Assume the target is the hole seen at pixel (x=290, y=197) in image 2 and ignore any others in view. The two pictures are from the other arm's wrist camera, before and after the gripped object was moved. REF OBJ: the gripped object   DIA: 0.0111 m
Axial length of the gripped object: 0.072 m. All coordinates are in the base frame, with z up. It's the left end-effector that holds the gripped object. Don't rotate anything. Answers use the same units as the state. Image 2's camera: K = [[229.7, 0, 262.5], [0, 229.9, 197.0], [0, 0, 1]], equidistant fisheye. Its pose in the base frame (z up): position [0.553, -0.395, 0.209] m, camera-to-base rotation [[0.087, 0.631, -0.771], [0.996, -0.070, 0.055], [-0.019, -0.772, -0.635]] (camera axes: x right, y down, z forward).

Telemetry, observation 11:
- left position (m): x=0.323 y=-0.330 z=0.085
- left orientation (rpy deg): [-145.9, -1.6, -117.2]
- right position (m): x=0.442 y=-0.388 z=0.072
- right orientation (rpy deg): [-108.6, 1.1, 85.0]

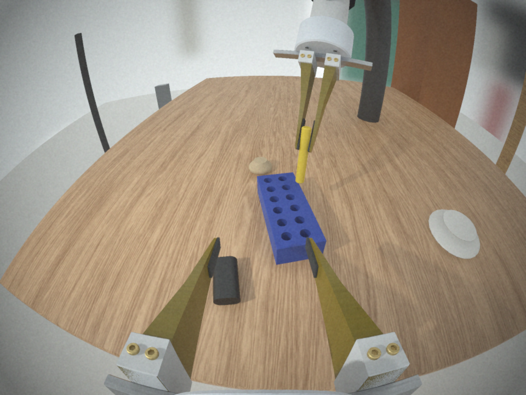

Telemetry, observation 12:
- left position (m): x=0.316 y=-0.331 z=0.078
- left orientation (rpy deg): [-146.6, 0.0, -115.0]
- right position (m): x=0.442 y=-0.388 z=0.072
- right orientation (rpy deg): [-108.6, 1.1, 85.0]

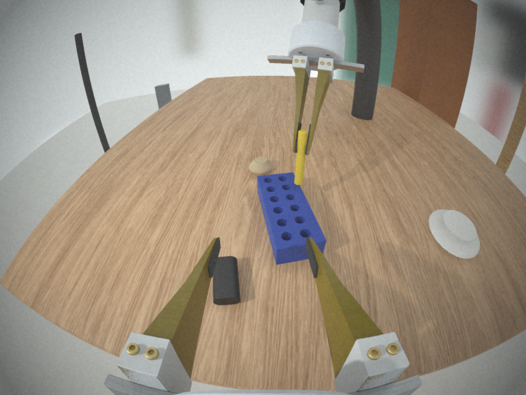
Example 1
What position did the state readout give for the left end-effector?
x=0.316 y=-0.331 z=0.078

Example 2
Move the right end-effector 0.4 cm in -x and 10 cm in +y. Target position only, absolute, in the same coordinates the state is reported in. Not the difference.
x=0.438 y=-0.288 z=0.072
